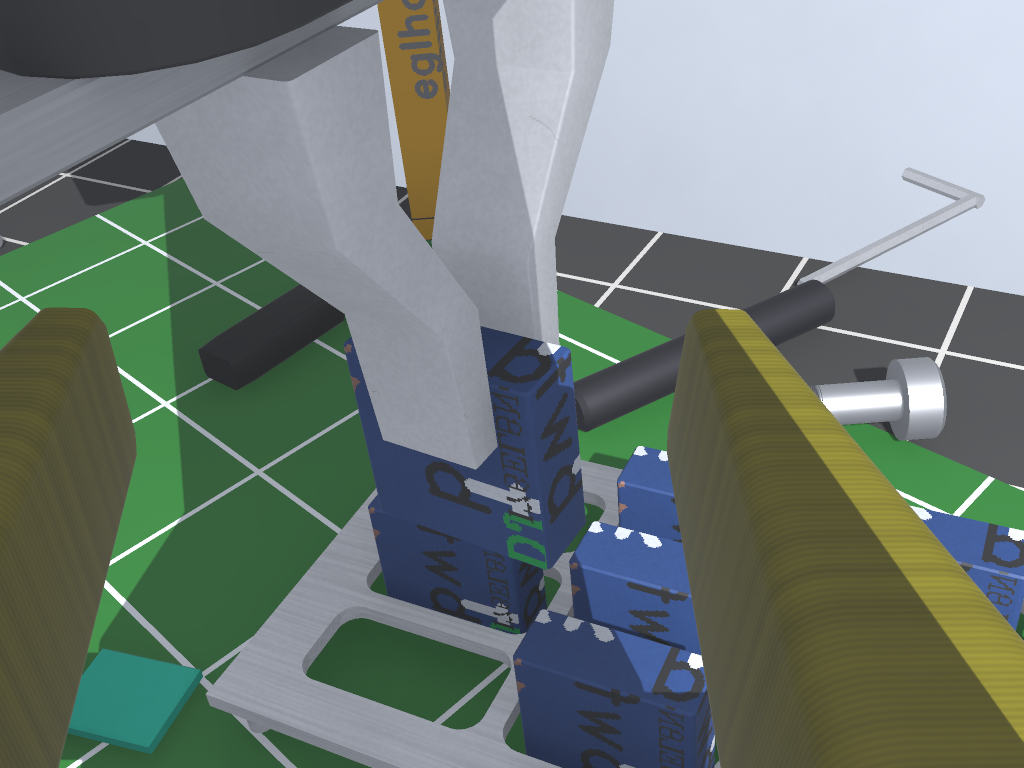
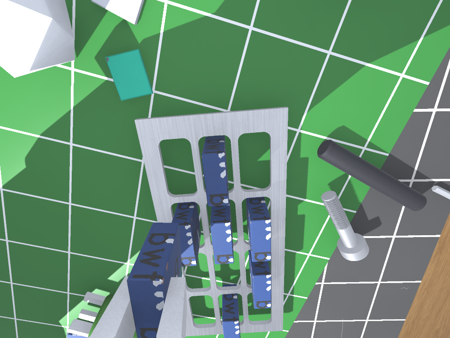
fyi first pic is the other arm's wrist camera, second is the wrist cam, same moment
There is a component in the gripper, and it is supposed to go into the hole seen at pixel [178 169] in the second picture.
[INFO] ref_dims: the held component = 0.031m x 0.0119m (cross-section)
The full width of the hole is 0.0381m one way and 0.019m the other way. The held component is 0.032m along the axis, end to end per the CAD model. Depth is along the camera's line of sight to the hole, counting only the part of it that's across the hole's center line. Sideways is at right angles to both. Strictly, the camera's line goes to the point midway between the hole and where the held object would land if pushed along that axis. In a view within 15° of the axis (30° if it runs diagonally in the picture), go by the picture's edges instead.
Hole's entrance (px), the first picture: (405, 664)
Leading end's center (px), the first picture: (481, 516)
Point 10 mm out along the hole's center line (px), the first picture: (397, 627)
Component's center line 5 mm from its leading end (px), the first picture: (477, 492)
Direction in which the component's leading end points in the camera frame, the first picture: [0.10, 0.81, 0.58]
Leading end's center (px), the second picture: (168, 249)
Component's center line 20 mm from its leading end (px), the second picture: (157, 284)
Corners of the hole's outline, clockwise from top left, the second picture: (157, 140), (189, 137), (198, 195), (168, 197)
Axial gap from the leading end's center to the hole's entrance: 44.7 mm
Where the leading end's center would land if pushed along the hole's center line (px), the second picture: (182, 200)
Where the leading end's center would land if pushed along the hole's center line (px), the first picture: (508, 702)

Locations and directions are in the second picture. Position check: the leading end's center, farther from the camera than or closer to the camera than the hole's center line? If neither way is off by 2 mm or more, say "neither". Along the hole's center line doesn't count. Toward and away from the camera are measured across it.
Farther

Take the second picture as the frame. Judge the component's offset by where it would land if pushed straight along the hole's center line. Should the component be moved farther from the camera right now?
No

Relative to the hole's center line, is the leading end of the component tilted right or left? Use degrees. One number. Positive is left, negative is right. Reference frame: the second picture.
0

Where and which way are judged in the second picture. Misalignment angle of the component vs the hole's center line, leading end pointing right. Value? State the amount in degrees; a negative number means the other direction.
0

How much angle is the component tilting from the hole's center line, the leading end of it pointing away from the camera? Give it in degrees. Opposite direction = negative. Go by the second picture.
1

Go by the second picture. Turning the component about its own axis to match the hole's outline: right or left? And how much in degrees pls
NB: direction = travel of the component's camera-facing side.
6 degrees left
